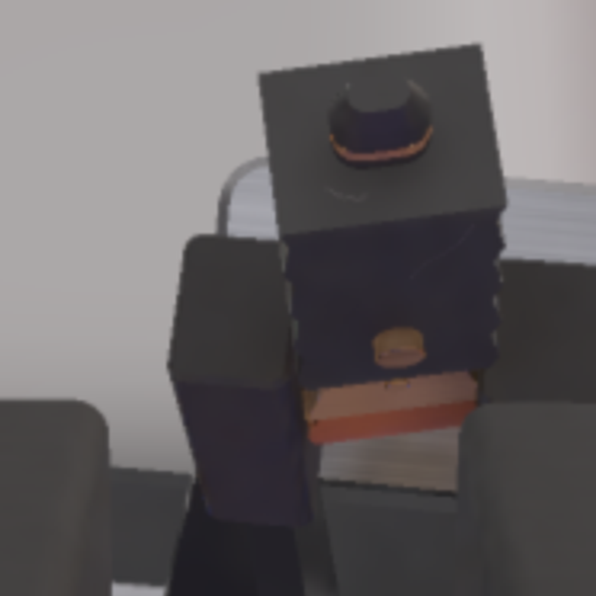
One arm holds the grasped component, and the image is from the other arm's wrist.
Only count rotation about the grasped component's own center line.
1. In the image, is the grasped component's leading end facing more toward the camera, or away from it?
toward
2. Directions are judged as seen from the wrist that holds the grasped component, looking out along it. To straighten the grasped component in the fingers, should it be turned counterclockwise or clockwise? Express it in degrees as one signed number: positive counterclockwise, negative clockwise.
13
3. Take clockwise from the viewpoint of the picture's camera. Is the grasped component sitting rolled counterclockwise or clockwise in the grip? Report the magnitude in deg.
counterclockwise, 13°
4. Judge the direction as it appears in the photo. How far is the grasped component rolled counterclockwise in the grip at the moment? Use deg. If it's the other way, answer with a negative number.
13
